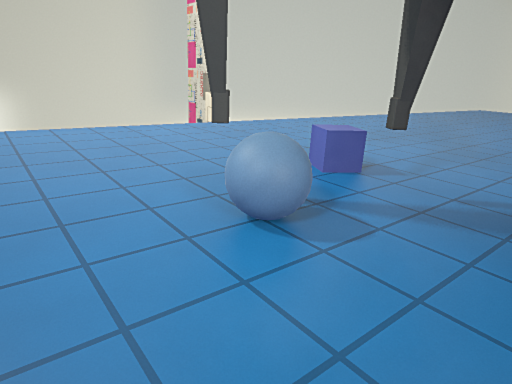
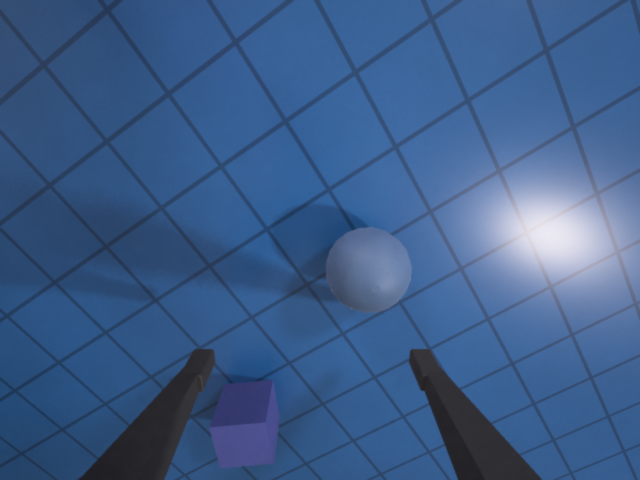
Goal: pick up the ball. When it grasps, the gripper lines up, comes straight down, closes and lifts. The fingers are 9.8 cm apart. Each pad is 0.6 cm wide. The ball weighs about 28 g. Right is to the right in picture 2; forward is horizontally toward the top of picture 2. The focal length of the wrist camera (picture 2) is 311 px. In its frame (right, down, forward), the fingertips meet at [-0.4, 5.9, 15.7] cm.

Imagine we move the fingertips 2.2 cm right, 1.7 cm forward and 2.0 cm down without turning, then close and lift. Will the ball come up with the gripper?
No

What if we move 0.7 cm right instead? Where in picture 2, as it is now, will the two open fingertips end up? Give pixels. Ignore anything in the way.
[229, 356] and [423, 355]

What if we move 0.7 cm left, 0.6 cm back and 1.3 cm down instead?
[211, 349] and [389, 349]
